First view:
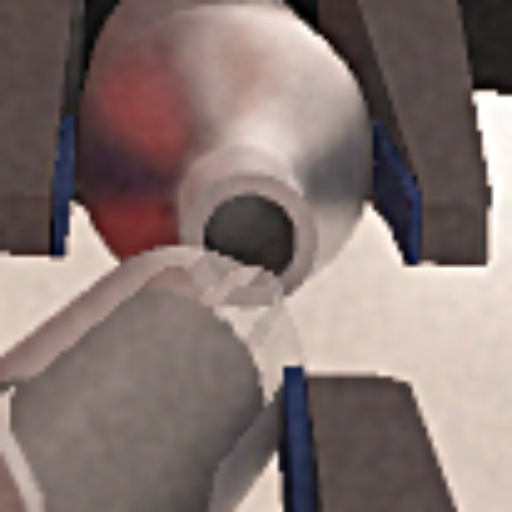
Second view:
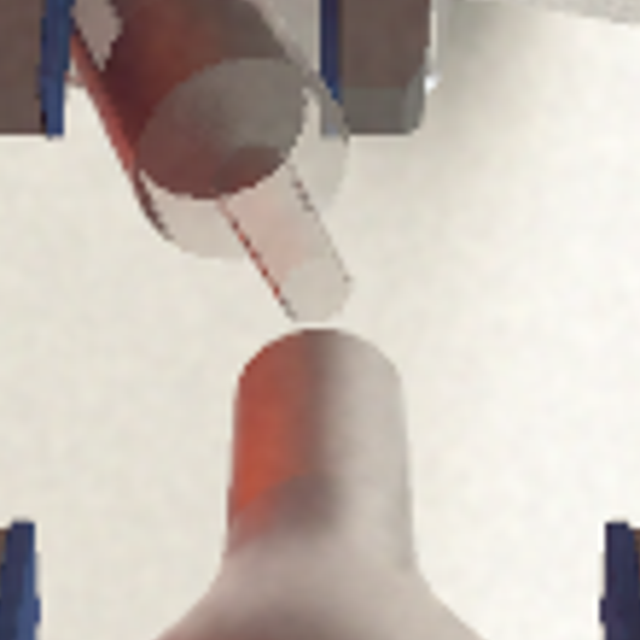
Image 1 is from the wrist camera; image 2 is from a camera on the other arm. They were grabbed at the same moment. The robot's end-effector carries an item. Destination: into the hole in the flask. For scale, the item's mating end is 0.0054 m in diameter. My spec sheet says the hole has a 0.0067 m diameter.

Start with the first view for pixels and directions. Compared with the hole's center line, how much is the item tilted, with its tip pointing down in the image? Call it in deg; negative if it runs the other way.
-3
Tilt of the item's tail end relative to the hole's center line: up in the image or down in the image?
down
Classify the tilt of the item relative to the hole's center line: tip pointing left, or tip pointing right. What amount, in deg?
right, 16 degrees
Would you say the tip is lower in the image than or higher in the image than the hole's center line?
lower
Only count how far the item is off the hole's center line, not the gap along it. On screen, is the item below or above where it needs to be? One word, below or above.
below
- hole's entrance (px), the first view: (249, 240)
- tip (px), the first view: (253, 297)
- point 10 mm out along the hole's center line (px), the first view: (257, 266)
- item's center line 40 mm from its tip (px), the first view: (72, 485)
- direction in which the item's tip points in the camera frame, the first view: [0.30, -0.11, 0.95]
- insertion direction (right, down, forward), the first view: [0.03, -0.07, 1.00]
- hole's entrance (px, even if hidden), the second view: (319, 405)
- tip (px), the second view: (316, 291)
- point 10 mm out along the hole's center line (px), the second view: (319, 322)
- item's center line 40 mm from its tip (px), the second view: (164, 24)
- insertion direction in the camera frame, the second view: [0.00, 0.41, -0.91]
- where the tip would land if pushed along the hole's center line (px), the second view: (315, 371)
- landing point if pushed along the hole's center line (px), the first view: (245, 270)
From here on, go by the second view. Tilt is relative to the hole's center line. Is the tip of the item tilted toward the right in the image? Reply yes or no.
yes
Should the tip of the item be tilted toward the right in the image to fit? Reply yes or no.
no
